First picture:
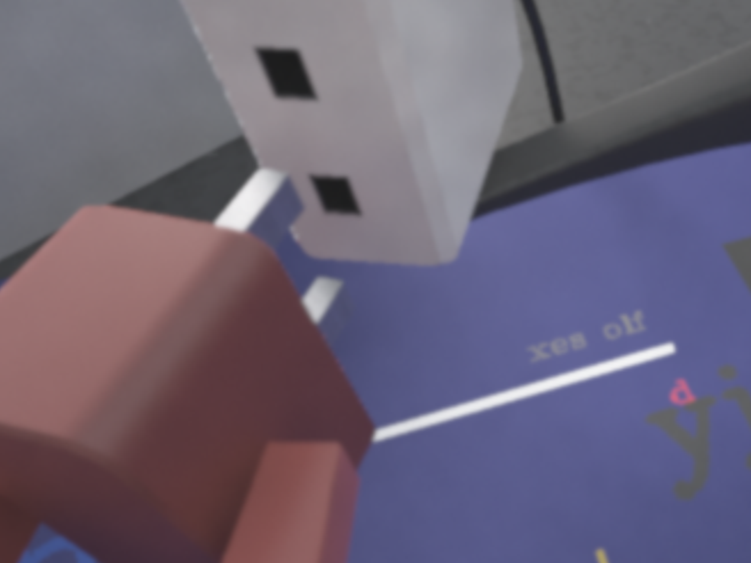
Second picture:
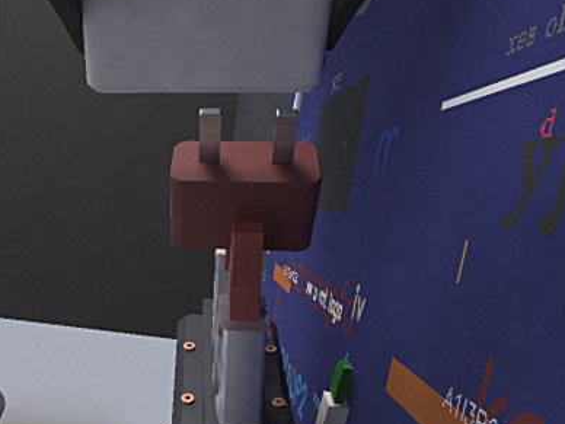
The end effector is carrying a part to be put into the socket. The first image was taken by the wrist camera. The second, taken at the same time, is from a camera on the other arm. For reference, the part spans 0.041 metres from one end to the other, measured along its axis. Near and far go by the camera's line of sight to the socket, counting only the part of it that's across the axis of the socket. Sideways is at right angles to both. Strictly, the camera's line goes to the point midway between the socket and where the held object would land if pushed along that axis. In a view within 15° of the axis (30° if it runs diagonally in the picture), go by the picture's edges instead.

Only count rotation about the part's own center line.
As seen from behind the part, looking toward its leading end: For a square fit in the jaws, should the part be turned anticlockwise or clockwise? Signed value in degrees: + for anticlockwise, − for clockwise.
-2

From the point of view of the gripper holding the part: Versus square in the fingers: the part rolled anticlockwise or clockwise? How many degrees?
2° anticlockwise

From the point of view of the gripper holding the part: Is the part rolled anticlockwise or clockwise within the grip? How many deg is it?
2° anticlockwise

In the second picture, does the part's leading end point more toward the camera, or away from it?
toward
